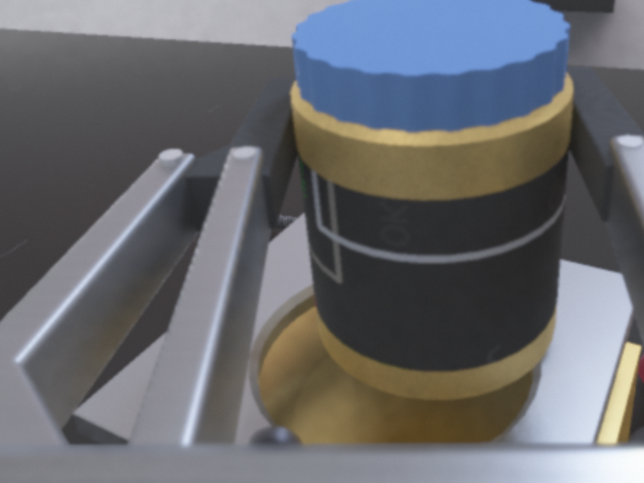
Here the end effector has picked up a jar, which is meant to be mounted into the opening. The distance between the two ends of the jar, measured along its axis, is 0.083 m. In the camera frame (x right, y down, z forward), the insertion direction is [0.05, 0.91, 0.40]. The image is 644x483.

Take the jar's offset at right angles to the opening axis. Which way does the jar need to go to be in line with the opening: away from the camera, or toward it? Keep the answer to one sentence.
It needs to go toward the camera.
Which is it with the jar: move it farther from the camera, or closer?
Move it closer to the camera, 13 mm.
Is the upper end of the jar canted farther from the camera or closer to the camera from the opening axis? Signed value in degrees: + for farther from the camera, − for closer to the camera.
-2
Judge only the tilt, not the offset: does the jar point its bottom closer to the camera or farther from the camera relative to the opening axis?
Farther
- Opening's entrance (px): [394, 348]
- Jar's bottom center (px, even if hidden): [434, 313]
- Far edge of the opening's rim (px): [394, 268]
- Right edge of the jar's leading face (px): [545, 310]
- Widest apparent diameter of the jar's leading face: 222 px
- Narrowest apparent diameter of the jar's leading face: 151 px
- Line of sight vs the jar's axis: 49 degrees
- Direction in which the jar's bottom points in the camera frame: [0.05, 0.90, 0.43]
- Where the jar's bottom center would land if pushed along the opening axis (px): [434, 316]
